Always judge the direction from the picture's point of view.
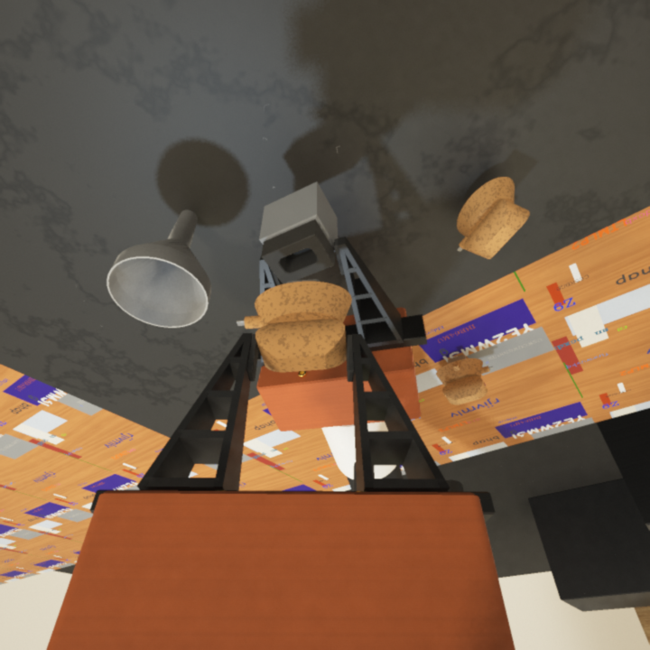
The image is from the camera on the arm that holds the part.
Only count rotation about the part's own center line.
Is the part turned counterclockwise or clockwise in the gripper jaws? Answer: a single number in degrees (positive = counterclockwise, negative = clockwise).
+6
